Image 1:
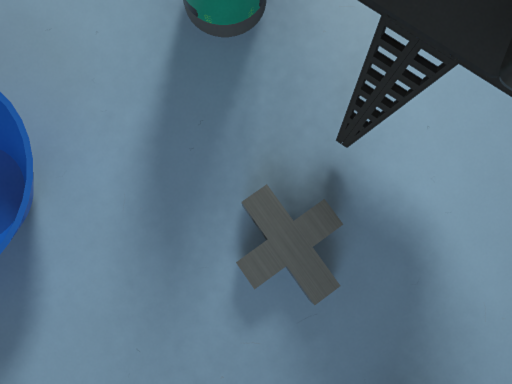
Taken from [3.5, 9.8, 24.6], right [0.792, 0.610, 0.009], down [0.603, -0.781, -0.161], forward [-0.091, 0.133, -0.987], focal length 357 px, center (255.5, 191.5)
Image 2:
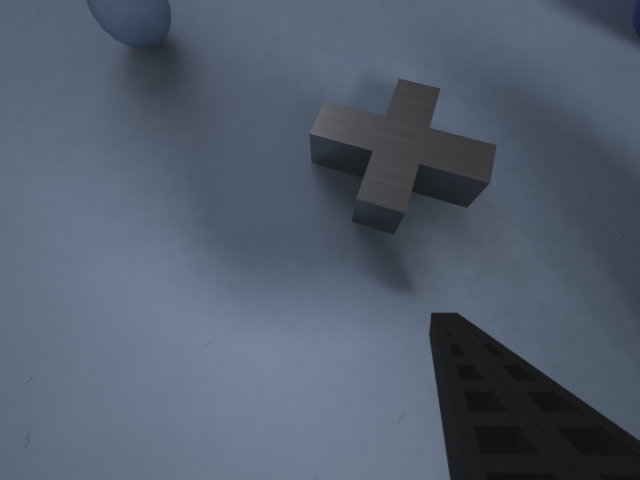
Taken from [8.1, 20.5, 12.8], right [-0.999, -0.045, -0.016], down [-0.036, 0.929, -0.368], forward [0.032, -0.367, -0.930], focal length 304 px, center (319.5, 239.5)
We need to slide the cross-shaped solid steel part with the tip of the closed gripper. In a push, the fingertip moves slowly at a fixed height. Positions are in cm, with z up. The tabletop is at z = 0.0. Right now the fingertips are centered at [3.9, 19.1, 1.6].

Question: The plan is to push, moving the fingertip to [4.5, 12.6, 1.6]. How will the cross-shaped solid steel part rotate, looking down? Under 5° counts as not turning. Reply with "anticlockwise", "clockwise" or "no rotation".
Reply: no rotation

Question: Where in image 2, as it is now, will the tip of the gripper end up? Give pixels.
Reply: [414, 168]
